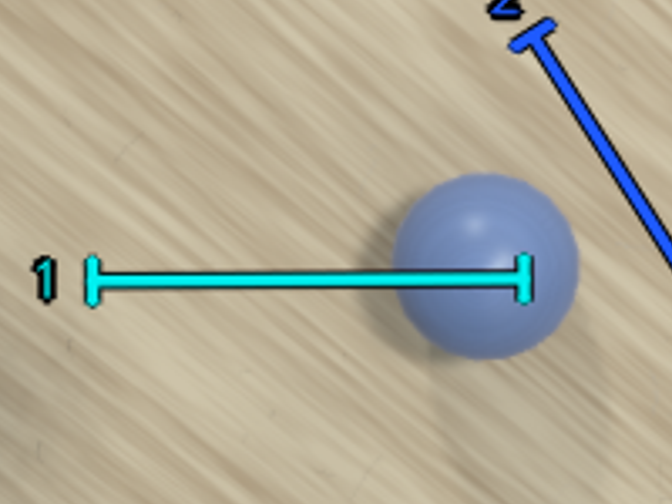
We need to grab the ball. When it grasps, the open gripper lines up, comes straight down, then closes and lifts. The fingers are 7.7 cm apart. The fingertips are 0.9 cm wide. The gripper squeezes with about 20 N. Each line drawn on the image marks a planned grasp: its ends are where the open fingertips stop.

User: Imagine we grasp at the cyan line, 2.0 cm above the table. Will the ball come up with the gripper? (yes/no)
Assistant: no
